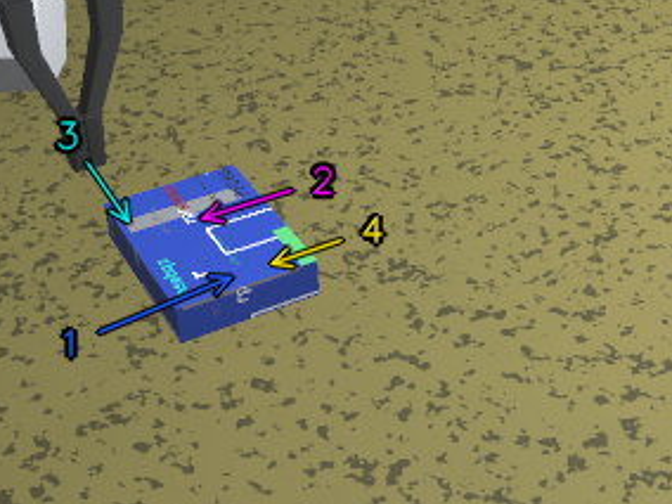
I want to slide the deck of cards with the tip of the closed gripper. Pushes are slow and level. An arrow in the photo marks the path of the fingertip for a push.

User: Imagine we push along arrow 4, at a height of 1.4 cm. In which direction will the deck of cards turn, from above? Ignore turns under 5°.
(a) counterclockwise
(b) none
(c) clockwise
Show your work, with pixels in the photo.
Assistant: The push goes from [341, 240] to [272, 263].
In the photo, it goes mostly left.
The center of mass is at [208, 247]. Projected to the push's height, it's at [208, 240].
The push's line passes below the center of mass.
Pushing left, below the center of mass, turns it clockwise.
Answer: c
